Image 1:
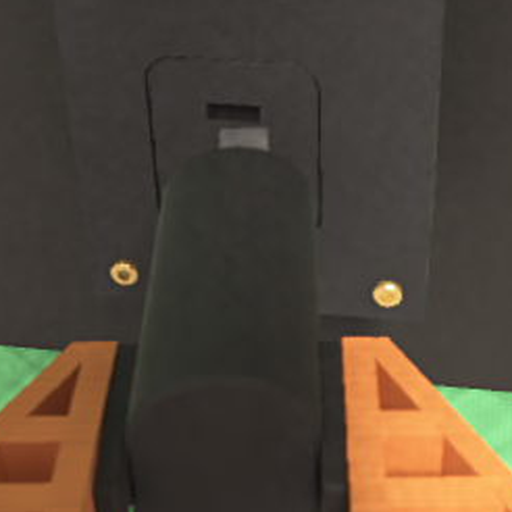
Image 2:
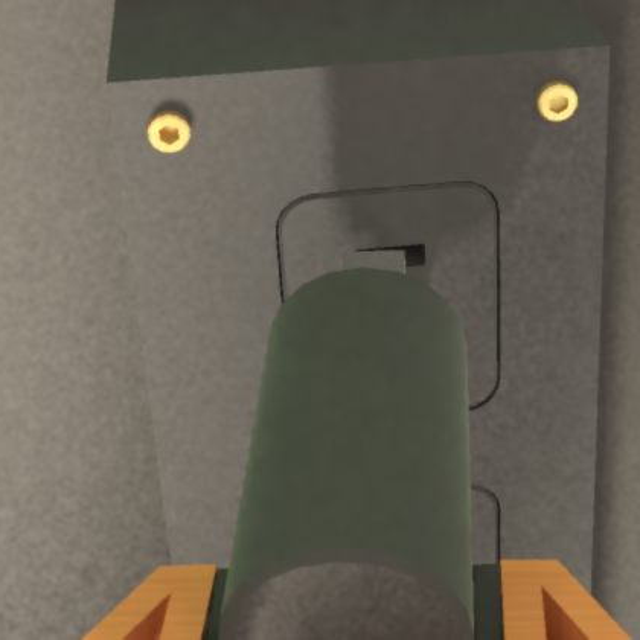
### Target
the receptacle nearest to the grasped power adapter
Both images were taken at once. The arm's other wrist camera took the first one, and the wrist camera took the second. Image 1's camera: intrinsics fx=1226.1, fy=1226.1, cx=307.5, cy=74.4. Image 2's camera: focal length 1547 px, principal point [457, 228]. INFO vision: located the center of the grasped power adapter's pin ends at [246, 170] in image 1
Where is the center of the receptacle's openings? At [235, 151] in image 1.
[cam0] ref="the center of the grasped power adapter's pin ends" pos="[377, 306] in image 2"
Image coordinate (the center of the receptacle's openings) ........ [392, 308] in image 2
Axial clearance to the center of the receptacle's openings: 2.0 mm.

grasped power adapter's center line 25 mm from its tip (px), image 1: [238, 290]
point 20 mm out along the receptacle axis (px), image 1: [205, 244]
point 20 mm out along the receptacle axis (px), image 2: [416, 415]
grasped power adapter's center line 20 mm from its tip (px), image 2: [369, 421]
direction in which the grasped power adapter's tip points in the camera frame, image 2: [-0.01, -0.51, 0.86]
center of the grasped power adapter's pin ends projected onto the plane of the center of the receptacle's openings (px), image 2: [375, 296]
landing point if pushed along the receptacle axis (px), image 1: [248, 161]
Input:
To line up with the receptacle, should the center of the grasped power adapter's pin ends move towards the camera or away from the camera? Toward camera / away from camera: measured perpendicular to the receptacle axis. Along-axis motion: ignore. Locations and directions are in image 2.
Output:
away
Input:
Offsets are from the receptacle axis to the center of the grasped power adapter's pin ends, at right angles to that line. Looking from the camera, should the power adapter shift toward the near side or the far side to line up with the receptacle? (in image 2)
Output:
Far side
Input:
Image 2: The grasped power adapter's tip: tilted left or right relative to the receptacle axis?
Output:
right
